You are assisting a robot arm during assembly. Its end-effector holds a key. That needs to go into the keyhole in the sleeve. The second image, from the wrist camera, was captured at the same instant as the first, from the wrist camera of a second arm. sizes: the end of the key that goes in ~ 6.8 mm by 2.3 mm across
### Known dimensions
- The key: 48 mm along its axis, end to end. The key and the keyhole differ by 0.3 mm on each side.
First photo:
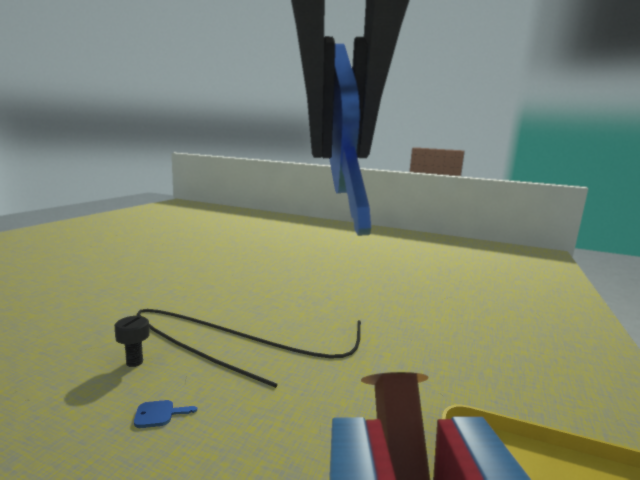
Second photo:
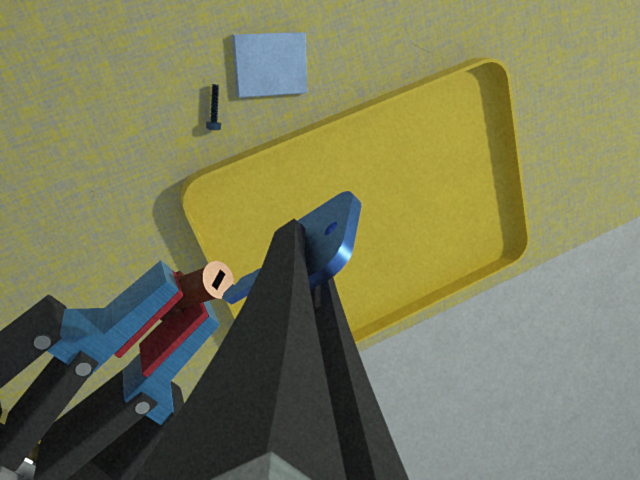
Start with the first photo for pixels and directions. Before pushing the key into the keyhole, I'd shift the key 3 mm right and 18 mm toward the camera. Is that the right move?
No. That move goes the wrong way. Swing the key's back end 7° right and 7° toward the camera, pivoting on its tip. Move the key 3 mm right and 18 mm away from the camera. Then slide it straight in.
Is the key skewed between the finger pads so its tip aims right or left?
Right
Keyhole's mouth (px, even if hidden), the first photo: (394, 379)
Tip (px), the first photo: (364, 232)
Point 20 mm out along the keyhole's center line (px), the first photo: (384, 283)
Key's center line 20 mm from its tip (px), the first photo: (348, 159)
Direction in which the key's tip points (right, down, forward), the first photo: [0.10, 0.78, -0.62]
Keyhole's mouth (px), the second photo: (218, 279)
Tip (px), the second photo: (225, 297)
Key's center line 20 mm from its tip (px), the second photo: (272, 269)
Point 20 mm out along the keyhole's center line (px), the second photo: (258, 265)
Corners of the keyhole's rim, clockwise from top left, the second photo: (220, 268), (225, 274), (217, 290), (211, 285)
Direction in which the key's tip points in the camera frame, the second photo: [-0.71, 0.42, 0.56]
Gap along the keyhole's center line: 22 mm
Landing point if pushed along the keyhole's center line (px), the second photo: (180, 311)
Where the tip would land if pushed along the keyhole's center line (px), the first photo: (373, 356)
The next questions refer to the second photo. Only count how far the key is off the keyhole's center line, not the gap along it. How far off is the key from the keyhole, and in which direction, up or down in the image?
6 mm down
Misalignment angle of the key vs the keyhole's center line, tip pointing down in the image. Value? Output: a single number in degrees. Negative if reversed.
9
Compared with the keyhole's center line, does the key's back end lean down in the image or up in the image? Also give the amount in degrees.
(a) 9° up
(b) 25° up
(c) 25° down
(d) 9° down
a
